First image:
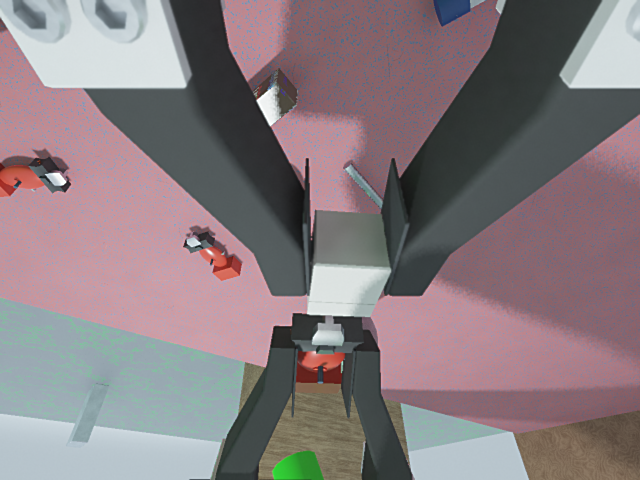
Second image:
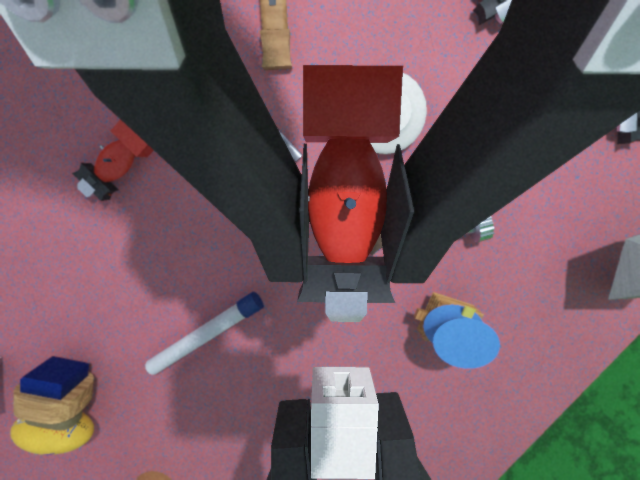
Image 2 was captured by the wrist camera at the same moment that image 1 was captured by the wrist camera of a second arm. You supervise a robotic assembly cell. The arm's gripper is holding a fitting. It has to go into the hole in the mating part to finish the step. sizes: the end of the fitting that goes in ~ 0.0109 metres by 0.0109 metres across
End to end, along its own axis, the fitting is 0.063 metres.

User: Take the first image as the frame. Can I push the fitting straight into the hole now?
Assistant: Yes. It's lined up and straight, so slide it straight in.
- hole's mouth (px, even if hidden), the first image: [337, 288]
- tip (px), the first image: [329, 320]
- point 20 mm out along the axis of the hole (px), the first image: [329, 318]
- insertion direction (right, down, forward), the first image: [0.10, -0.62, -0.78]
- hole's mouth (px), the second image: [342, 383]
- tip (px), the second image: [344, 316]
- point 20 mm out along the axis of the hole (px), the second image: [344, 319]
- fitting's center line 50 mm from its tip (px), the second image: [349, 129]
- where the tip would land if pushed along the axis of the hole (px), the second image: [342, 383]
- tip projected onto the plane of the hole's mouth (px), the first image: [337, 288]
